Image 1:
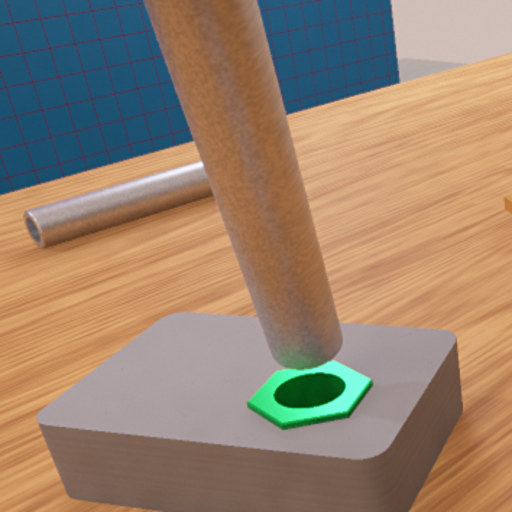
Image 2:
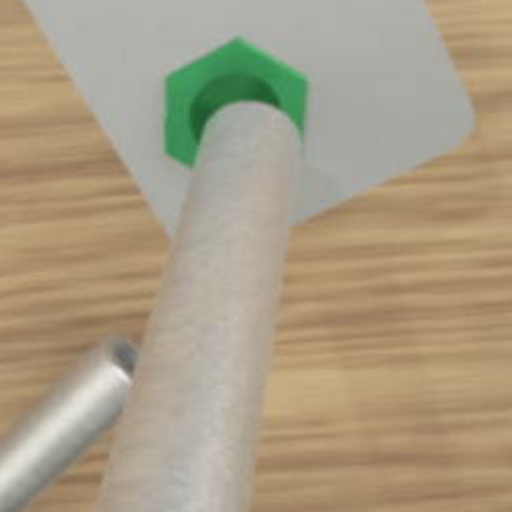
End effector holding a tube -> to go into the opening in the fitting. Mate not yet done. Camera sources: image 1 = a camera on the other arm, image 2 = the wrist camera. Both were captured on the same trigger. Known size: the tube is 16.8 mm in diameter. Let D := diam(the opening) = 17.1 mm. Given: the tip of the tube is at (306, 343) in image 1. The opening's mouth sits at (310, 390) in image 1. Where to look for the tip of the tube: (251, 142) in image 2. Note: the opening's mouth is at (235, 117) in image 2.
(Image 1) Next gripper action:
Swing the tube's tail end 4.3° to the right and 19.4° further from the camera, pivoting on its leading end. Move the tube 1.3 mm to the left and 0.7 mm nearer to the camera. Then guide it straight in.
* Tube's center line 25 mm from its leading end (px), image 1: (281, 261)
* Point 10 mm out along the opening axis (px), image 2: (241, 137)
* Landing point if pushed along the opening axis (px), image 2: (243, 118)
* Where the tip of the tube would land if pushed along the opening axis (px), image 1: (315, 387)
